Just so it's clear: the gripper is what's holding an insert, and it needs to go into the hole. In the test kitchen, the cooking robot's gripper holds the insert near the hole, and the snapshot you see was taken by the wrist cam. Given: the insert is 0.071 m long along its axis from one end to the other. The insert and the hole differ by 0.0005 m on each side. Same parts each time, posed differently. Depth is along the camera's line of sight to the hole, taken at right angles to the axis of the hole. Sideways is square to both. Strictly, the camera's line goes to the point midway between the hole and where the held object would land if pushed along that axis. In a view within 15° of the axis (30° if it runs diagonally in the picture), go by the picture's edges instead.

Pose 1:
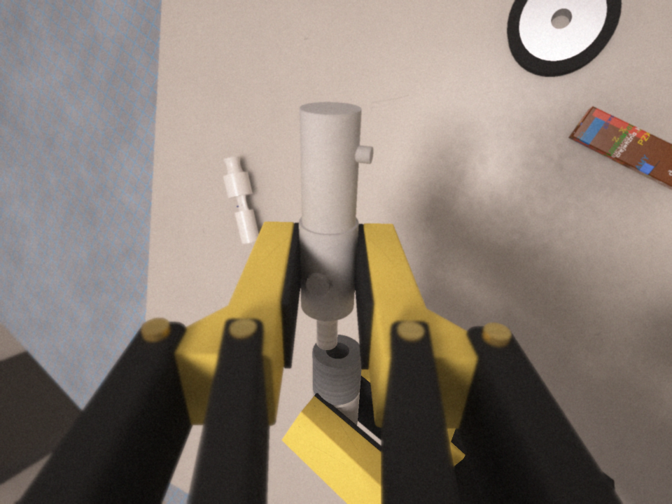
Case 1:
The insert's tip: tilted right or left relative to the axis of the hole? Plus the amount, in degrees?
0°
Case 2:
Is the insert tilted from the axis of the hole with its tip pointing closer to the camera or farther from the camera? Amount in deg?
0°
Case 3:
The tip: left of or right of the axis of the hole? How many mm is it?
3 mm left
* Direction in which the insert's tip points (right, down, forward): [-0.02, 0.86, 0.52]

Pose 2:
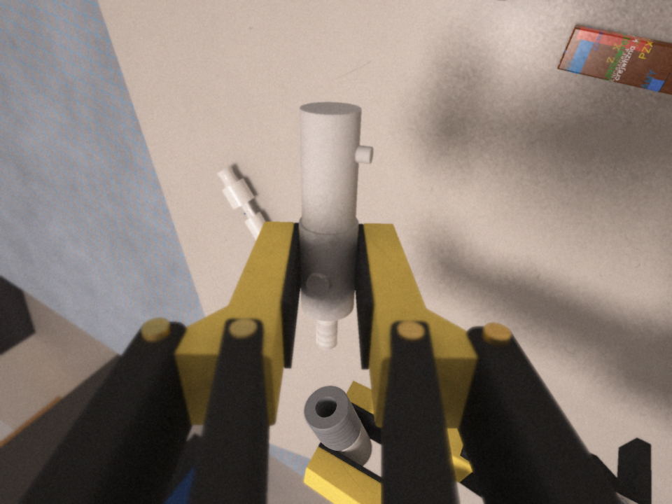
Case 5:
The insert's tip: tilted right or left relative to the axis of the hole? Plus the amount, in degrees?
21° left
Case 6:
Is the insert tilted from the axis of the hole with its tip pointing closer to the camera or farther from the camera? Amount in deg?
3° closer
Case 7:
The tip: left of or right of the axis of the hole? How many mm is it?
10 mm right
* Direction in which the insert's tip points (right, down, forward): [-0.02, 0.86, 0.52]

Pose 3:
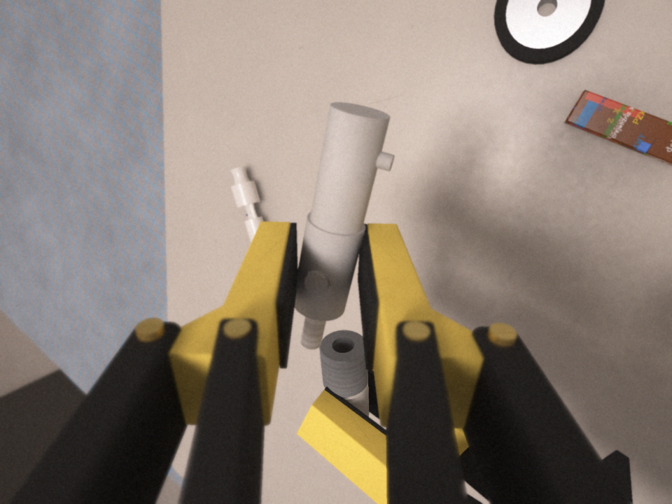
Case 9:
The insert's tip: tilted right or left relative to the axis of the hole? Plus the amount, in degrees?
14° left
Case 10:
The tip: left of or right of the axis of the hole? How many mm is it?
10 mm left
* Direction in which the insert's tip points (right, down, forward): [-0.19, 0.85, 0.49]

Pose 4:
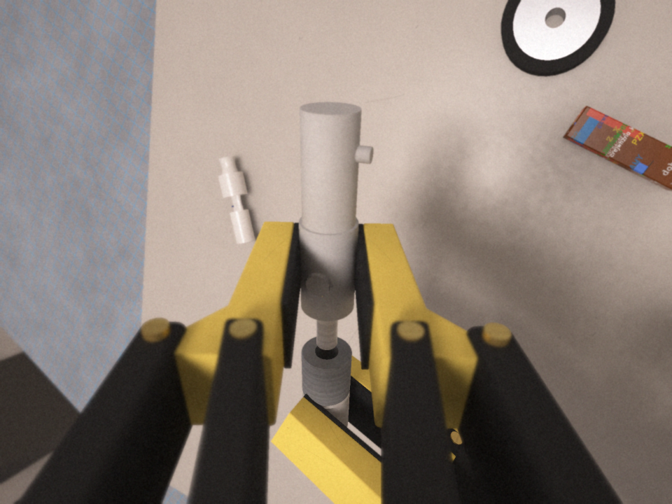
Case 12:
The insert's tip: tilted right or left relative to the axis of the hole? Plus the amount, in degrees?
0°
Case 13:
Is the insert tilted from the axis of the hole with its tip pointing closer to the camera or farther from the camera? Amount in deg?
0°
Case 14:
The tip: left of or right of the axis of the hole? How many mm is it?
0 mm
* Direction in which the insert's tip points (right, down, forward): [-0.02, 0.86, 0.52]

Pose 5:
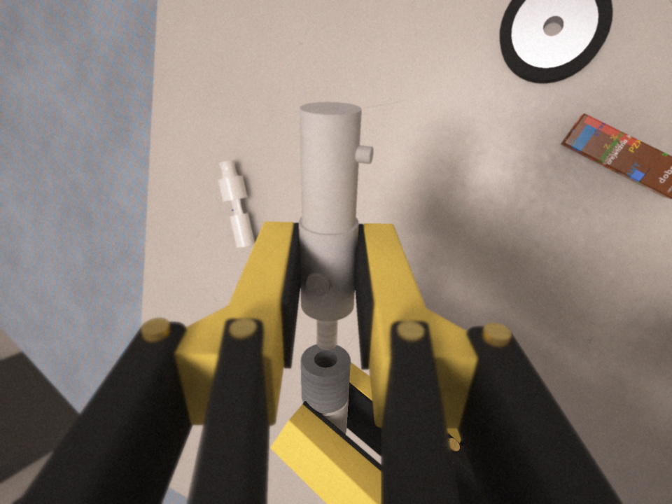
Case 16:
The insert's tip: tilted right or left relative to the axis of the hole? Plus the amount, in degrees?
0°
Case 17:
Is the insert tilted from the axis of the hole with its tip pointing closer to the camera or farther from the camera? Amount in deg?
0°
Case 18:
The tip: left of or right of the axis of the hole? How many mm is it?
0 mm
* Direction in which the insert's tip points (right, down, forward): [-0.02, 0.86, 0.52]
